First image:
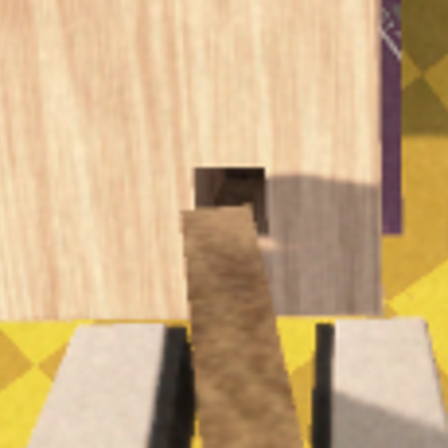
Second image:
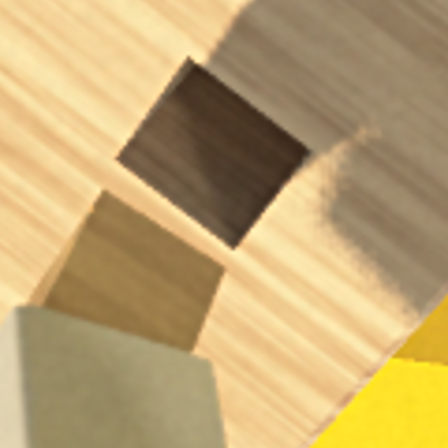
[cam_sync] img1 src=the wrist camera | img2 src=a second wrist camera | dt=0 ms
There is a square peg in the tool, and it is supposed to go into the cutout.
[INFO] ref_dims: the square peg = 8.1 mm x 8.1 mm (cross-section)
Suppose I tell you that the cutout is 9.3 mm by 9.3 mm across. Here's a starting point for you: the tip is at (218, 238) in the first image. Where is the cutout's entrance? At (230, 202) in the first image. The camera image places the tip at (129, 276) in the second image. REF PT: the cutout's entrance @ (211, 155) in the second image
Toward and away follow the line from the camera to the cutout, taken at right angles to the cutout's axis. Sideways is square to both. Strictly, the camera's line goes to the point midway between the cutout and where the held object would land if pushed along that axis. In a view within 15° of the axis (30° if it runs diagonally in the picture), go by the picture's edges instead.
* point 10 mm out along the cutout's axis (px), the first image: (221, 223)
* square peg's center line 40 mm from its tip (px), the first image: (244, 411)
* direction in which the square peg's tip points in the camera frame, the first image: [-0.21, -0.46, 0.86]
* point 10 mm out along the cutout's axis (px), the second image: (147, 236)
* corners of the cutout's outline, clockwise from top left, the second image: (187, 55), (312, 151), (233, 251), (114, 159)
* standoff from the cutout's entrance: 13.9 mm
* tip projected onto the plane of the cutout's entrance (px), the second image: (219, 162)
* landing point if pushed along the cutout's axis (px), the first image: (231, 206)
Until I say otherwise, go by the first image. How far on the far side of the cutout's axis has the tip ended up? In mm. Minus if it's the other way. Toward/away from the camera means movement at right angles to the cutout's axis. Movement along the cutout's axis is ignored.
0.6
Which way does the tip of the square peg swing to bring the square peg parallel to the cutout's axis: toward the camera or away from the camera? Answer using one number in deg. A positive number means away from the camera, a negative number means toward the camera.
1.9
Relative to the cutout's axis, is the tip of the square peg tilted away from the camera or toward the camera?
toward
